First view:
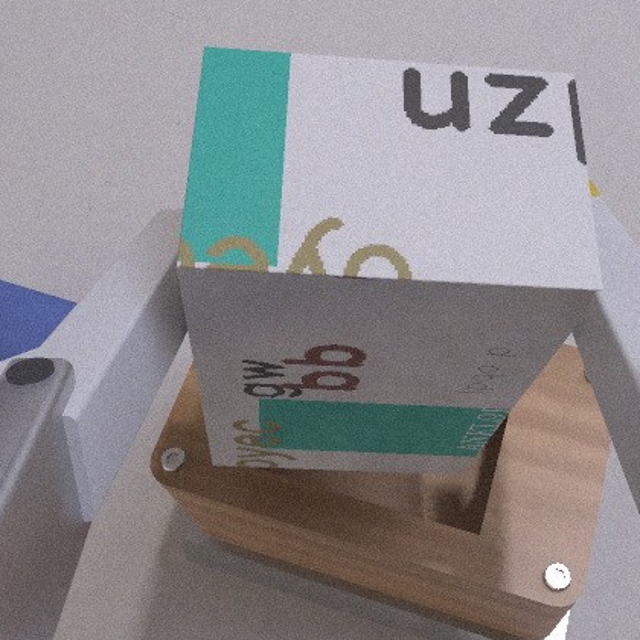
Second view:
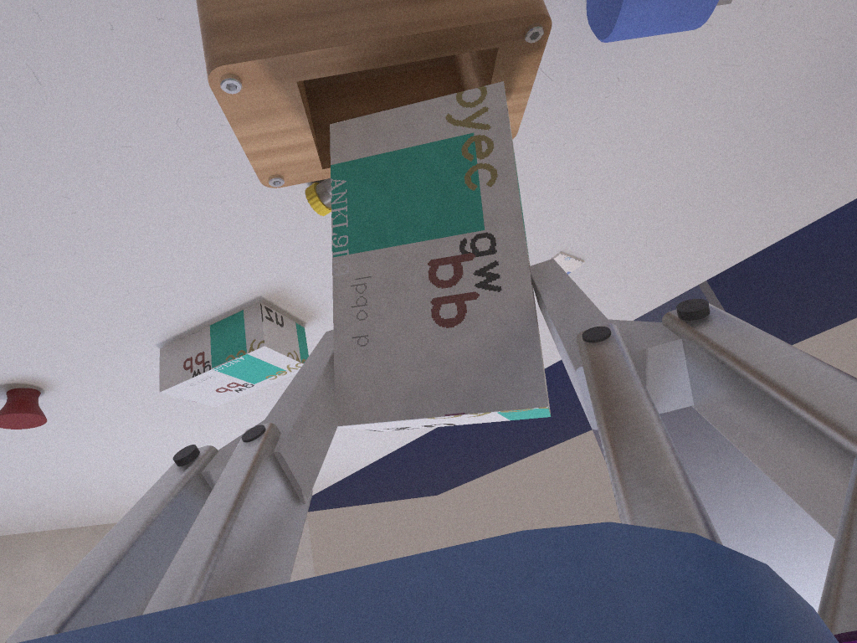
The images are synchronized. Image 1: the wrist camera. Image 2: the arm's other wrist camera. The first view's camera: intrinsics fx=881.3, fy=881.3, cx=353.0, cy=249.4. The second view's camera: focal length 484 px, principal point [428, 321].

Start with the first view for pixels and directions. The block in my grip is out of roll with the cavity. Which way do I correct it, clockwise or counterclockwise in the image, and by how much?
Clockwise, by 16.9°.

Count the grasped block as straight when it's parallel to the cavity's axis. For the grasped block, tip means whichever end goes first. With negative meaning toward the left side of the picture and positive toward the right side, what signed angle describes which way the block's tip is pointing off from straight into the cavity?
-8.9°

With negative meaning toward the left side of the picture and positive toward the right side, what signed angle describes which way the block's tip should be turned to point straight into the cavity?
+8.9°

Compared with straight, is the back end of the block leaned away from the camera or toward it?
Toward the camera

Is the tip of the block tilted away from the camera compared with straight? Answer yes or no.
yes

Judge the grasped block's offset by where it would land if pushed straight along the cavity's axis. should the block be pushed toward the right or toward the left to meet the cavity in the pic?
toward the right

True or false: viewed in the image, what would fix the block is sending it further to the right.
True

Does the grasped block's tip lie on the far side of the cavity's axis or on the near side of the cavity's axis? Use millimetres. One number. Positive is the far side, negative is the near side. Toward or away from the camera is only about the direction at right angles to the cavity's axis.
-0.5
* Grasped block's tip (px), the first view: [340, 392]
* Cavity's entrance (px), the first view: [373, 407]
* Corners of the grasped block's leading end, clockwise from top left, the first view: [226, 314], [454, 326], [461, 475], [212, 465]
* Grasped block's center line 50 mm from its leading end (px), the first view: [364, 285]
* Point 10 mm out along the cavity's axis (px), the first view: [371, 389]
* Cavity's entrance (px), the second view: [401, 114]
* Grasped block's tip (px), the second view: [428, 139]
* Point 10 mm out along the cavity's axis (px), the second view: [408, 141]
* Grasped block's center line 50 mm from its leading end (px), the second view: [440, 293]
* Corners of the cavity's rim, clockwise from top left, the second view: [296, 81], [498, 47], [479, 139], [322, 169]
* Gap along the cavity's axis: 13.2 mm
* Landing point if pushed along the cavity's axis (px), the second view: [418, 104]
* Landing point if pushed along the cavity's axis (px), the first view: [345, 414]

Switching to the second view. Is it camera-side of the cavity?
Yes.
